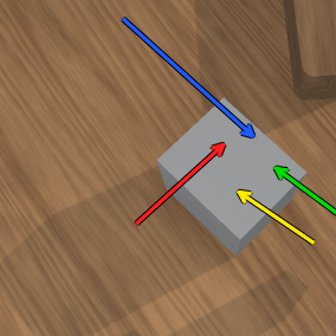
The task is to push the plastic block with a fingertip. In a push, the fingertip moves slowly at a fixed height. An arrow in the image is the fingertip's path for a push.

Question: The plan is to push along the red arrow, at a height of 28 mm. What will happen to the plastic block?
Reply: It slides, and turns clockwise by about 40° (seen from above).
